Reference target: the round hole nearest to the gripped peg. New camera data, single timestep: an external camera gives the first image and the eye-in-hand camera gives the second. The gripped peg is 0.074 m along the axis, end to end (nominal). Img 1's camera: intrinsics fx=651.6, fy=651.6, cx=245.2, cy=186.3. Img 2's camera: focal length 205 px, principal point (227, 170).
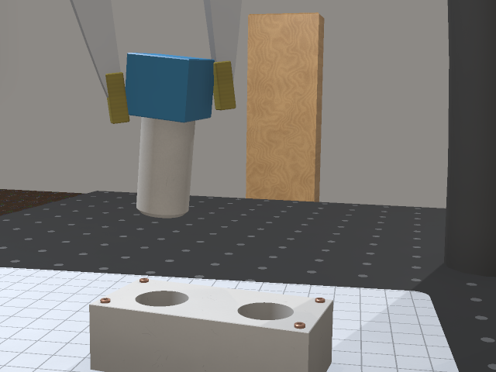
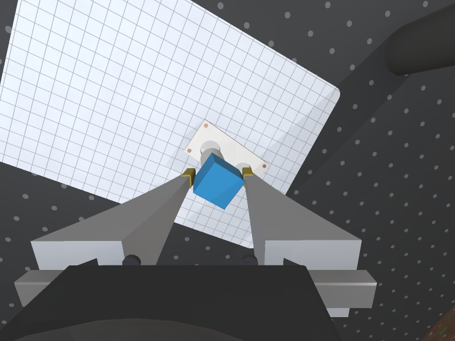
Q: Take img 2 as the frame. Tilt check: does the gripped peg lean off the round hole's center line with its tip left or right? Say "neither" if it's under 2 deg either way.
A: left
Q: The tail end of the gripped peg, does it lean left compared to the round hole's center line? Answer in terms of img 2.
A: no
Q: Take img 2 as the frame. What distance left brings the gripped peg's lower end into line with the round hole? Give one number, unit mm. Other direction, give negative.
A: 0.0
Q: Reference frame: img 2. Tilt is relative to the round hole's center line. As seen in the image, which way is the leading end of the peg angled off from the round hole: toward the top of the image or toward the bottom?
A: top
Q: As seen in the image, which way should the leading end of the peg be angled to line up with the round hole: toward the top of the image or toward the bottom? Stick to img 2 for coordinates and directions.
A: bottom
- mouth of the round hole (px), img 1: (162, 298)
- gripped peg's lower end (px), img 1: (162, 212)
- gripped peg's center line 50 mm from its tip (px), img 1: (169, 108)
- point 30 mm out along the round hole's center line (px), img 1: (161, 238)
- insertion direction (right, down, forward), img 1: [-0.01, 0.99, 0.13]
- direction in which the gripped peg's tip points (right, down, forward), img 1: [-0.09, 0.97, 0.21]
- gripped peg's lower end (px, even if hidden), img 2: (211, 158)
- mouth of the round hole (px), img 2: (210, 150)
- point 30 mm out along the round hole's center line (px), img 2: (211, 154)
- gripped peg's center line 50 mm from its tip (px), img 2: (216, 175)
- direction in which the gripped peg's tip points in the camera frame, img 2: [-0.16, -0.36, 0.92]
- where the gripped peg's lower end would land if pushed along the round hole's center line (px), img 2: (210, 151)
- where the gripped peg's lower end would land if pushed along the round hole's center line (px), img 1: (162, 299)
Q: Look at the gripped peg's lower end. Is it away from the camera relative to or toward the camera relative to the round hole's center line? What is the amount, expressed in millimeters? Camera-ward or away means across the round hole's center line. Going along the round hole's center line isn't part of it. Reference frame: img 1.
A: toward, 1.5 mm
